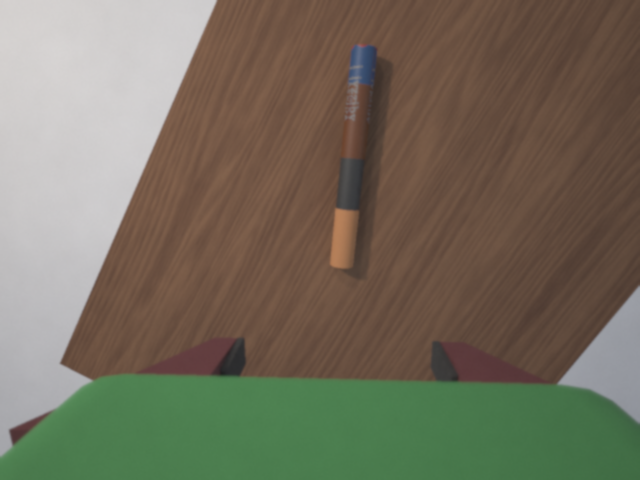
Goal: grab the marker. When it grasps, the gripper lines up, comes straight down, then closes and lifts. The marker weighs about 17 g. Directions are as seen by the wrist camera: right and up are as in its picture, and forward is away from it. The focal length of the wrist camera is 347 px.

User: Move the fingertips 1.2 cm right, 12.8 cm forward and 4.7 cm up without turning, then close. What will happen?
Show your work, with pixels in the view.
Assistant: Open fingertips: (302, 224) and (389, 225)
Their height above the table: 0.7 cm
Way in: clear.
The fingers overlap it by 1.0 cm from their tips.
Width at the pads: 1.6 cm
Once gripped, the pads press on it about 5° from head-on.
Weight: about 17 g
Center of mass: (352, 164), 4.1 cm horizontally from the middle of where it's gripped
The pads can hold that.
Answer: It's held firmly, and lifts cleanly.

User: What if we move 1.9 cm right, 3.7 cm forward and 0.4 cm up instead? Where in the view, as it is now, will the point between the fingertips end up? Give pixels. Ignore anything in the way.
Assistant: (376, 315)

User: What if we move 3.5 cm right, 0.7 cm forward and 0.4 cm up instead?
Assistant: (437, 333)
